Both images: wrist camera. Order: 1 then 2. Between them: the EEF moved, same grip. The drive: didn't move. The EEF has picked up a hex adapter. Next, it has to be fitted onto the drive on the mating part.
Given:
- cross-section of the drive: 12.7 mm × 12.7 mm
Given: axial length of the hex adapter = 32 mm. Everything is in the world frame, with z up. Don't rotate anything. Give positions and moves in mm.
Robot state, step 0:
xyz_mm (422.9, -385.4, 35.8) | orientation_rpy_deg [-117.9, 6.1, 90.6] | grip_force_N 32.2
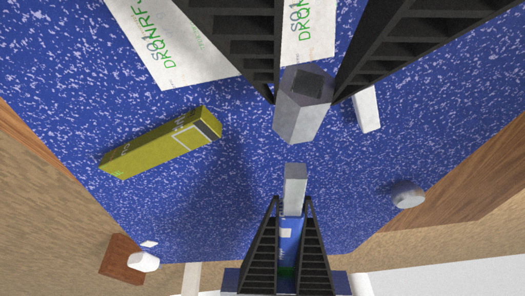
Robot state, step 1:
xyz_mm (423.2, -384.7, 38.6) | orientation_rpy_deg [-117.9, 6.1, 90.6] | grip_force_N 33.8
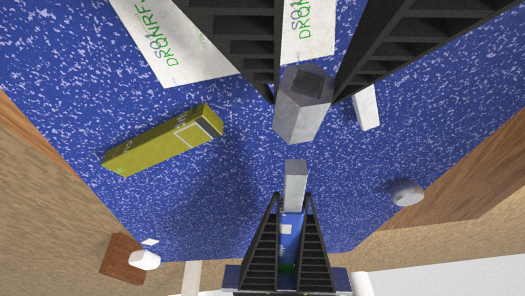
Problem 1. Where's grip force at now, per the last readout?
33.8 N
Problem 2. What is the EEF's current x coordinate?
423.2 mm
